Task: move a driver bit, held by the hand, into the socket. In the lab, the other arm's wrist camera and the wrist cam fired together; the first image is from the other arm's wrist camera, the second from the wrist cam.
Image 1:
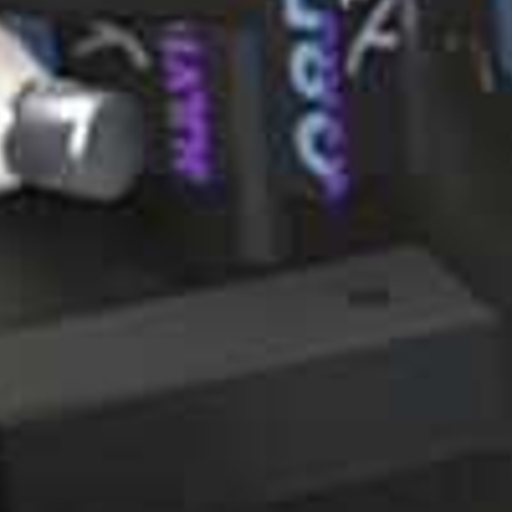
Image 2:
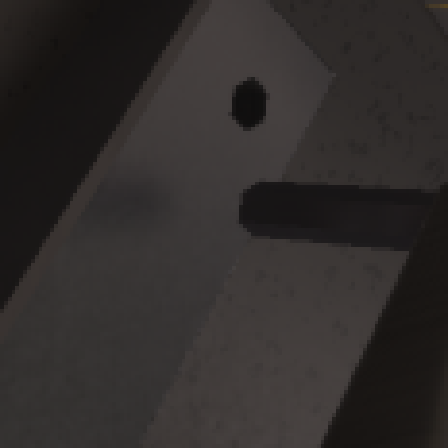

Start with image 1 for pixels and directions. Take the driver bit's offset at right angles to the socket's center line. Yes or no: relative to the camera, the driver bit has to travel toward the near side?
No
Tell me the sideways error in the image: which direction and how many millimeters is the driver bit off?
Left, 9.3 mm
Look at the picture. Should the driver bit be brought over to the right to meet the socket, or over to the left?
right
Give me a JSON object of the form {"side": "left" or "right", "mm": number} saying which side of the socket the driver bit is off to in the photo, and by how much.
{"side": "left", "mm": 9.3}
